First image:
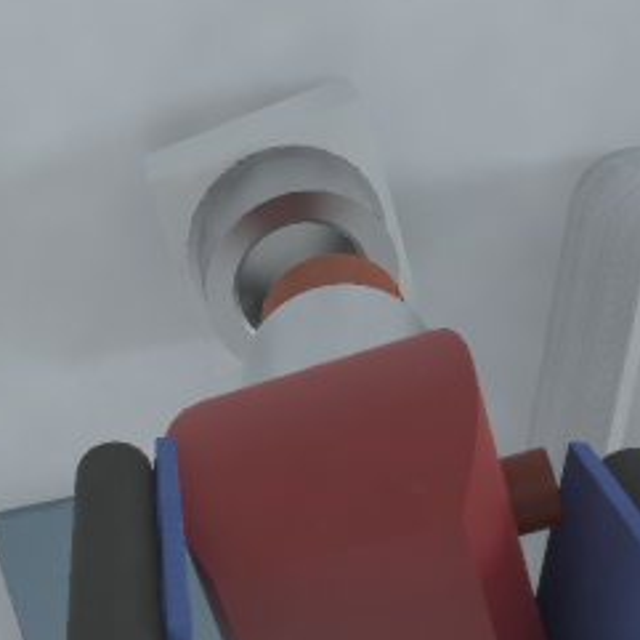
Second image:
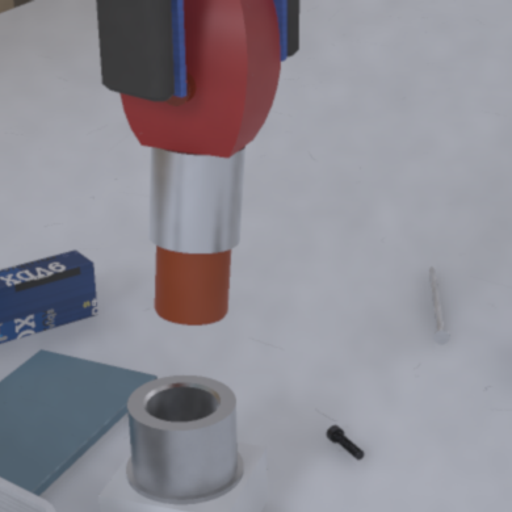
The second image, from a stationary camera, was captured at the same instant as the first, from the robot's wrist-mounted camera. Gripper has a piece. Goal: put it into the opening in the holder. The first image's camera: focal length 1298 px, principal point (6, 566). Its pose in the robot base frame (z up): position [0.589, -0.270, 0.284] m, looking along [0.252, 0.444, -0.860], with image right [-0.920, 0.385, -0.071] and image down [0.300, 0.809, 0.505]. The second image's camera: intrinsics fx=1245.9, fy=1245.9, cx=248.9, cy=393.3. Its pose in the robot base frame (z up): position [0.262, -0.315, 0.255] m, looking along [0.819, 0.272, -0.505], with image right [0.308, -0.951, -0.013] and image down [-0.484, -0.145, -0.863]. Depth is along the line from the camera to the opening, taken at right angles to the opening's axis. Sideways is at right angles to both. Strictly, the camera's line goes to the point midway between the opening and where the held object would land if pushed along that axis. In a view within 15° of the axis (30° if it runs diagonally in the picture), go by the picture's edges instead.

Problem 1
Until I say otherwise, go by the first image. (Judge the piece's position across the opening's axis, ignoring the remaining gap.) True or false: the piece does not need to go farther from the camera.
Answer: False

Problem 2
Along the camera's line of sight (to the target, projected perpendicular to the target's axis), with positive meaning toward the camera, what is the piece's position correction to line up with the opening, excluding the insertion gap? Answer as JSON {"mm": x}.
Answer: {"mm": -5.1}
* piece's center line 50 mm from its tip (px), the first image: (347, 454)
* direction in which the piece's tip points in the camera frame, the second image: [-0.06, 0.90, 0.44]
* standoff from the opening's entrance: 34.3 mm
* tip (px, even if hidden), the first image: (332, 321)
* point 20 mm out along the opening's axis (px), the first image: (316, 325)
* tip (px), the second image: (191, 311)
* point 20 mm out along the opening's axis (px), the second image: (179, 347)
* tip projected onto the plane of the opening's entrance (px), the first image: (304, 256)

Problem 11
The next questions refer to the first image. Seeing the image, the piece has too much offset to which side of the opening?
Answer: The right

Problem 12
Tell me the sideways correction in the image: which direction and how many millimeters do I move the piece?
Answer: Left, 2.5 mm

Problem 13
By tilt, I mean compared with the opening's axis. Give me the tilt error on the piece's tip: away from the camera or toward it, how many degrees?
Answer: Away from the camera, 3.0°
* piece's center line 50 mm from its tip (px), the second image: (198, 151)

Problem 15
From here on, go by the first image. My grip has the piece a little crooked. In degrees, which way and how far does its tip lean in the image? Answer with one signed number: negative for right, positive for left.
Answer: -5.2°

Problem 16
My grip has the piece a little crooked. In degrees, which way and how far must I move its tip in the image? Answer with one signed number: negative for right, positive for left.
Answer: 5.2°
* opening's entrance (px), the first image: (301, 287)
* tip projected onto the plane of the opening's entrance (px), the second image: (195, 407)
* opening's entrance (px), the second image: (181, 401)

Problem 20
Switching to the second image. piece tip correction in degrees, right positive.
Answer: 4.4

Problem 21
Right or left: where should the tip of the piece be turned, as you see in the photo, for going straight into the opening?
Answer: right

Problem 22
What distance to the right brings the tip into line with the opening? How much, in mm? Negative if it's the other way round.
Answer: -4.1

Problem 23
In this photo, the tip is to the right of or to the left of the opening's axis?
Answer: right
